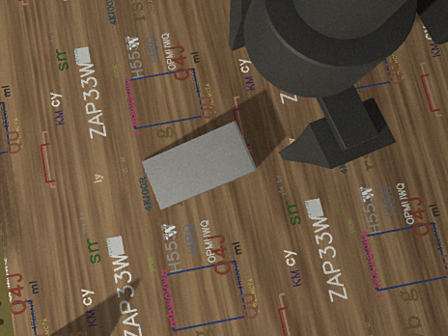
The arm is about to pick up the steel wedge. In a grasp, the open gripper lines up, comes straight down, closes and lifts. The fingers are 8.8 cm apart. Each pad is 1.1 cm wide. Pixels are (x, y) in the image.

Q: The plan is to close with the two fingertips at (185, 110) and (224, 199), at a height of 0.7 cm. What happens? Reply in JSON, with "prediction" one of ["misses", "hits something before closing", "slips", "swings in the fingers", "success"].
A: {"prediction": "success"}
